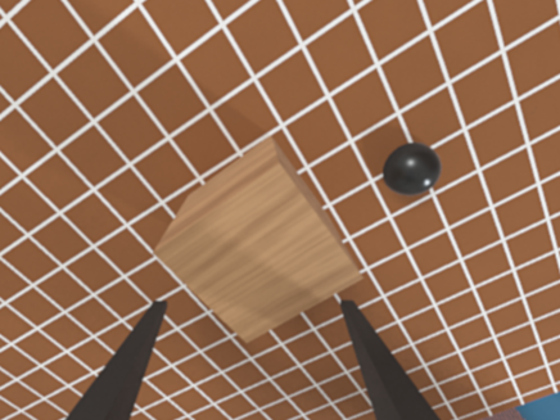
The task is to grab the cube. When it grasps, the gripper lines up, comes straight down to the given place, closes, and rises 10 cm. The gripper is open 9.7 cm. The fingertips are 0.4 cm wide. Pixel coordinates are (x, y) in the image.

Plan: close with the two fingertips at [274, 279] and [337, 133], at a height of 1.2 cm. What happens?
It slips out as the fingers close.
